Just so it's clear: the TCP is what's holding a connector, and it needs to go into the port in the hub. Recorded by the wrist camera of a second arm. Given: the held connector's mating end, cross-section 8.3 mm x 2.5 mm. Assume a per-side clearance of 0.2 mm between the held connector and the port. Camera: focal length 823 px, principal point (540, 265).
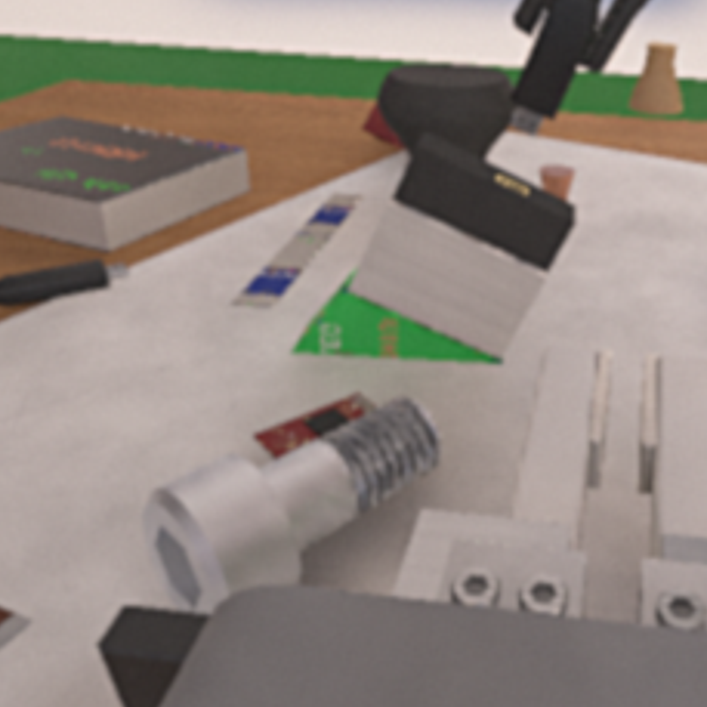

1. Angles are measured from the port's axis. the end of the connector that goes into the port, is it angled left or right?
right

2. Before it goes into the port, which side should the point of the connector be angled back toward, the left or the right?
It should be angled back toward the left.

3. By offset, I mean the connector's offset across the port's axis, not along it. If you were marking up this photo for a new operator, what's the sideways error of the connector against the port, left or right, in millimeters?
Left, 4.6 mm

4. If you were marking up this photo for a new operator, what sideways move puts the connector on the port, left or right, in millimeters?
Right, 4.6 mm
